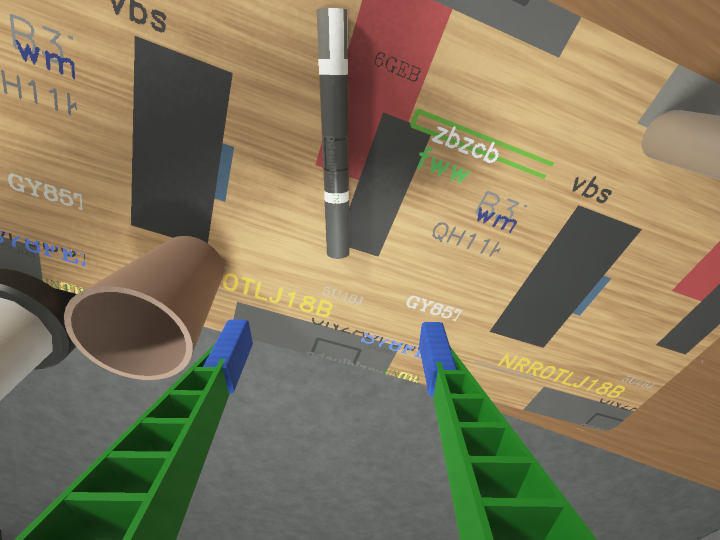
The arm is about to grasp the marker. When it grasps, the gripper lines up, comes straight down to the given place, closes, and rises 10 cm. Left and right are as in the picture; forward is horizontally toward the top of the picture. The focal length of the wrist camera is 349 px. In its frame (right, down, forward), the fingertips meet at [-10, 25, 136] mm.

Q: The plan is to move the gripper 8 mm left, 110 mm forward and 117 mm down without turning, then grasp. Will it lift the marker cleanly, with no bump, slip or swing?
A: Yes.
